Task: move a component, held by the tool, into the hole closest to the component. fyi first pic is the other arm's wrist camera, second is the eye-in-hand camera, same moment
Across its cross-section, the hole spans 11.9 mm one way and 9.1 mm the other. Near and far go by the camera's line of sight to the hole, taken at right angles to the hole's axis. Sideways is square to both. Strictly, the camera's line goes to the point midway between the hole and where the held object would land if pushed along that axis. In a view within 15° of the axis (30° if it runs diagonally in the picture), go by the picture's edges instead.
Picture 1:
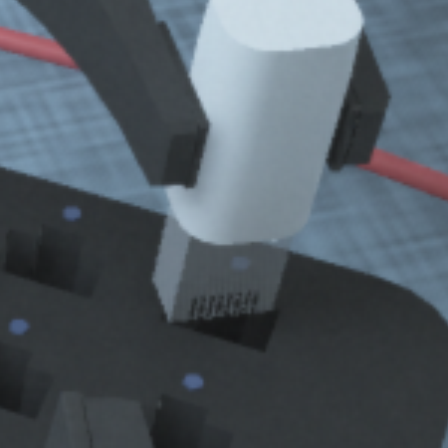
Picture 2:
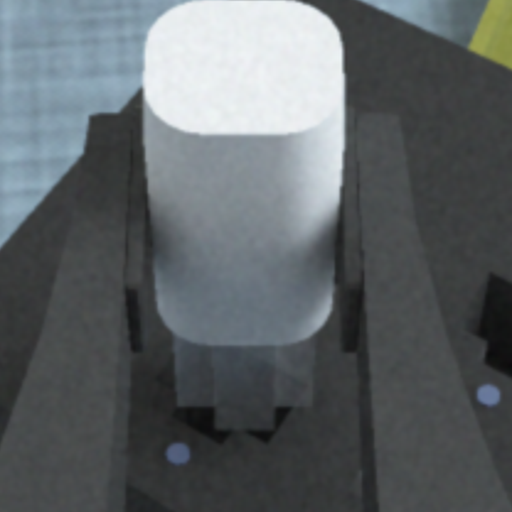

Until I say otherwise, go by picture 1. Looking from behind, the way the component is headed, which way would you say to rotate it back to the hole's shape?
Clockwise.
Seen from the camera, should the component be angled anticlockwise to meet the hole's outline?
No
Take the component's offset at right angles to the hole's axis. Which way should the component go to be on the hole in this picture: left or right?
right
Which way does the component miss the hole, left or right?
left
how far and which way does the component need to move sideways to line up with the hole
1.4 mm right
